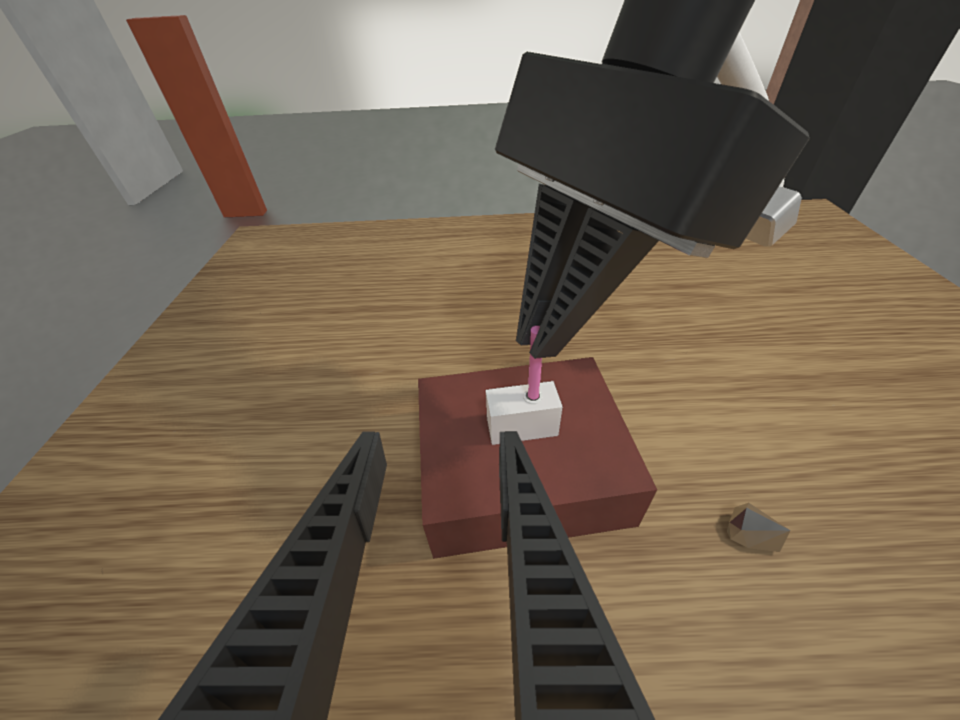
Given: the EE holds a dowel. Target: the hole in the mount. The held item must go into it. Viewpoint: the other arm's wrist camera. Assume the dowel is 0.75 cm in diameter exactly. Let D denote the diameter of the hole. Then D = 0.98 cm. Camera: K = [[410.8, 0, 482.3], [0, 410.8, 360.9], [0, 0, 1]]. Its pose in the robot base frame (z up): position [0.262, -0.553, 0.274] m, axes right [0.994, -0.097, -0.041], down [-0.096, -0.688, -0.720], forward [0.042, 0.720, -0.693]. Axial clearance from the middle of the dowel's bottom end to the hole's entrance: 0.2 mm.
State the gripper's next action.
It's lined up and straight, so slide it straight in.

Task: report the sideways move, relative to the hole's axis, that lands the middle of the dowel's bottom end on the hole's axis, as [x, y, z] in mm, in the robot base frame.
[-0.4, -0.2, 0.0]

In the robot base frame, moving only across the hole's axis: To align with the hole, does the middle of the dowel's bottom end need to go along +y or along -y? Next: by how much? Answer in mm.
-y, 0.2 mm

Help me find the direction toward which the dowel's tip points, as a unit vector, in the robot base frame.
[0.00, 0.00, -1.00]

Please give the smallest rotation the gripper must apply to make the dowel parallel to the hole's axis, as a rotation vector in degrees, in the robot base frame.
[0, 0, 0]

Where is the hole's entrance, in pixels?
(532, 395)

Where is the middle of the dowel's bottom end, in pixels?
(533, 395)

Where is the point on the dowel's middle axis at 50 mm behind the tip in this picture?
(536, 339)

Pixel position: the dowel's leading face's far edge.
(533, 390)

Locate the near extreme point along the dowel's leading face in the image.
(533, 399)

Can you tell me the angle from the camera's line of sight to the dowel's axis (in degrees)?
41°

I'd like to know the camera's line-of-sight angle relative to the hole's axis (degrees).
41°

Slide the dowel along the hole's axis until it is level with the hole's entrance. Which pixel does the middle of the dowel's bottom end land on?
(533, 395)

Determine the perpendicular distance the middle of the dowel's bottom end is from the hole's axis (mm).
0.5 mm
